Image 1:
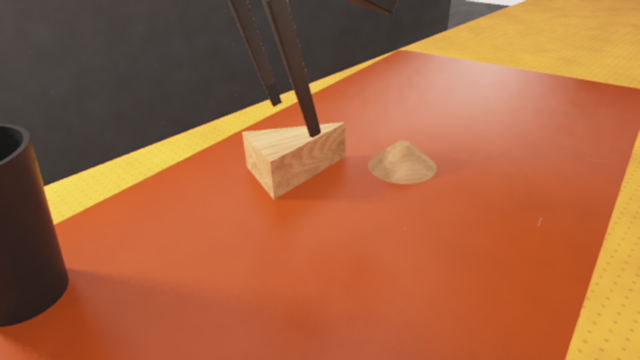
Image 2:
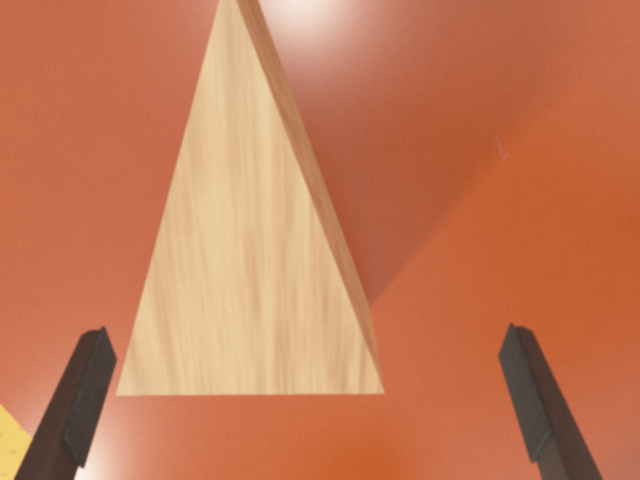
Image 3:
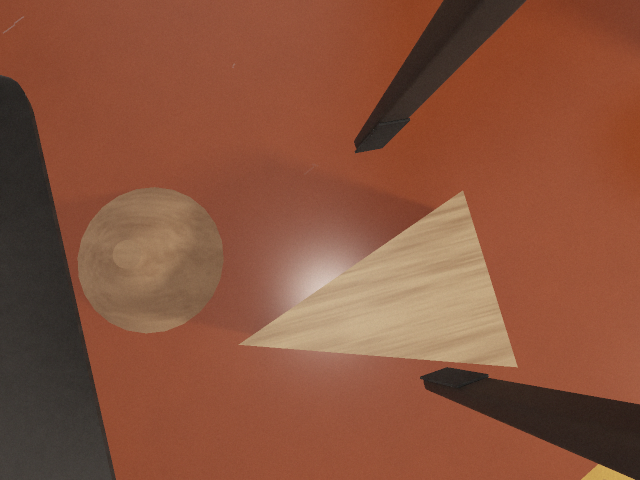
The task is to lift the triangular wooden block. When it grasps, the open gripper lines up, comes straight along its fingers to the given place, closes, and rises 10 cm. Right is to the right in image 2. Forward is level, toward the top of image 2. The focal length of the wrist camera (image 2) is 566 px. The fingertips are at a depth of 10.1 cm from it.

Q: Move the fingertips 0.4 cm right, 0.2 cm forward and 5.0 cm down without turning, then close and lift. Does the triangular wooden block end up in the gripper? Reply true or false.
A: false
